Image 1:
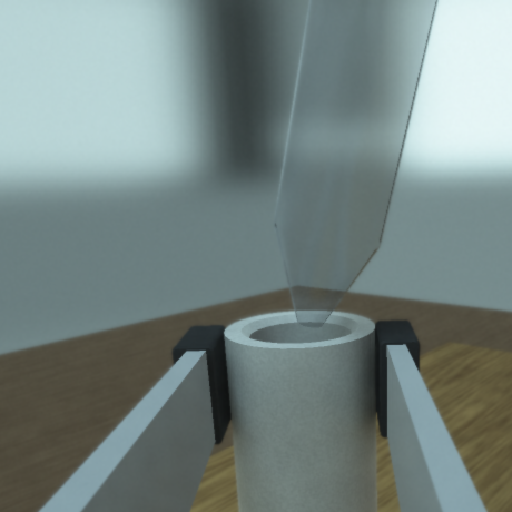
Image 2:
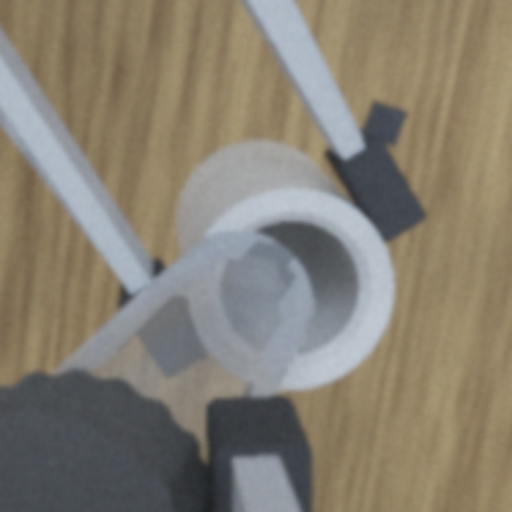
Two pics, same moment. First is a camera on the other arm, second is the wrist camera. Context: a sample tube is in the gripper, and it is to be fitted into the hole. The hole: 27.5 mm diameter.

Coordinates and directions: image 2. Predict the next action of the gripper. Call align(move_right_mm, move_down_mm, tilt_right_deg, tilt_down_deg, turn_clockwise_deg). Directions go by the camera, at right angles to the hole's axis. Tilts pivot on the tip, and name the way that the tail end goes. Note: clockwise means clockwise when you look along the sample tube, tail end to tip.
align(5.9, 4.2, 15, -1, 0)
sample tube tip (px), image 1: [309, 322]
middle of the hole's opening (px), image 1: [300, 327]
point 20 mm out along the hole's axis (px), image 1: [297, 252]
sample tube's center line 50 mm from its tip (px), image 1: [350, 119]
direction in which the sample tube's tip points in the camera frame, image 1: [-0.22, 0.90, 0.37]
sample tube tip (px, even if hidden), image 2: [262, 274]
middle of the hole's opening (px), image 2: [291, 291]
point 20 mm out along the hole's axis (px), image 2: [303, 316]
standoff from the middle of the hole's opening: 2.8 mm
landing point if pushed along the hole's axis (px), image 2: [261, 271]
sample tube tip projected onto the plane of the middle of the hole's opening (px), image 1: [310, 333]

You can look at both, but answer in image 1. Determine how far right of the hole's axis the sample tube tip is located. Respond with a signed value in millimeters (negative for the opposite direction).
2.4
